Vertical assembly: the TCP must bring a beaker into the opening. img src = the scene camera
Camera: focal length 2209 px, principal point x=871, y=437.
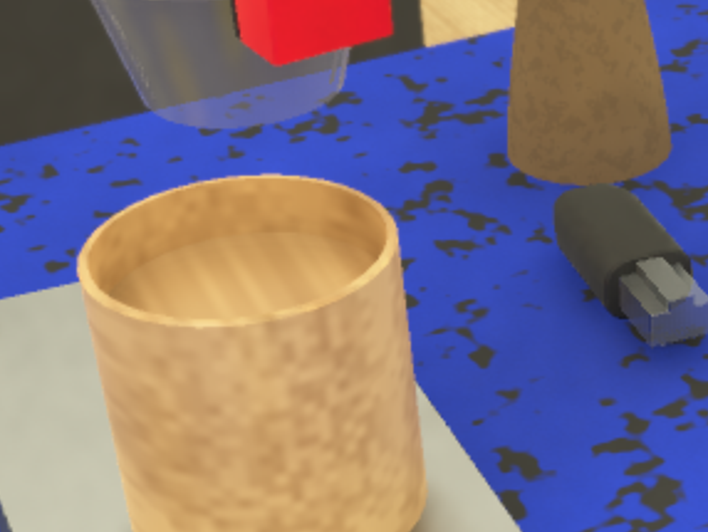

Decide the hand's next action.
It's lined up and straight, so push it straight in.
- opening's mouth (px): x=239, y=244
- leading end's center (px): x=244, y=85
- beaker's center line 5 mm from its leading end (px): x=238, y=49
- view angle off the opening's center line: 62°
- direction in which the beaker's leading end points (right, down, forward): [-0.01, 0.83, 0.56]
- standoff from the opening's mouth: 22.5 mm
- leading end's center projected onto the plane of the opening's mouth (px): x=267, y=235
